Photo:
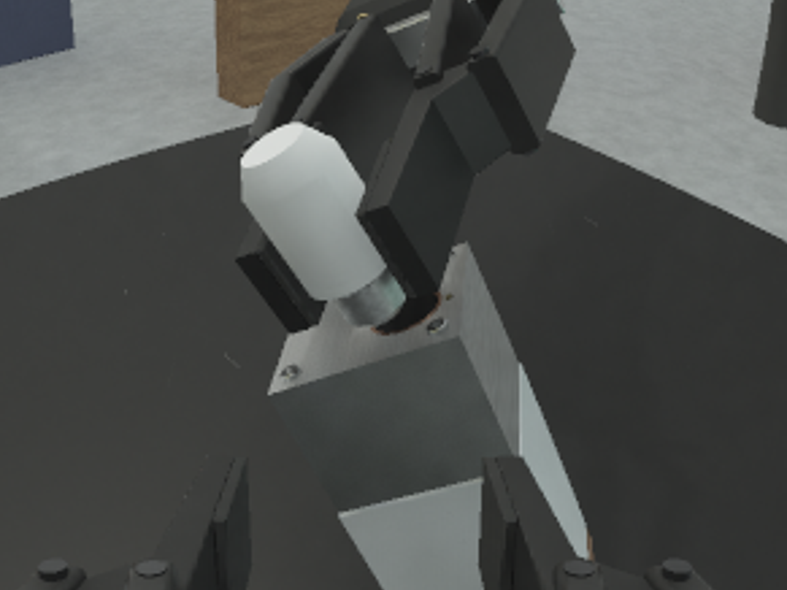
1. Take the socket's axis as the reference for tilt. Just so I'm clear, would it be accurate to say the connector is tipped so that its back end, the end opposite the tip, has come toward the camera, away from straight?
Yes
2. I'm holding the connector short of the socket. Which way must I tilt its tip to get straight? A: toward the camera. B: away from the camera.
A
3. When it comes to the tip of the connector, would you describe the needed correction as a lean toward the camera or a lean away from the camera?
Toward
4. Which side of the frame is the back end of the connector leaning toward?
Left
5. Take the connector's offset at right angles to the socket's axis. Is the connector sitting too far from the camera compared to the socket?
No
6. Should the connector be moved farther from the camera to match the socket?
Yes
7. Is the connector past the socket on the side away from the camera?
No
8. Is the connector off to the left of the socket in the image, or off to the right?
It's off to the left.
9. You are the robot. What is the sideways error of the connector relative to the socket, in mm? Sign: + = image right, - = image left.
-4.9 mm
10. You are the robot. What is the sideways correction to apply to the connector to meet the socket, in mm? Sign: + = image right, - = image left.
+4.9 mm
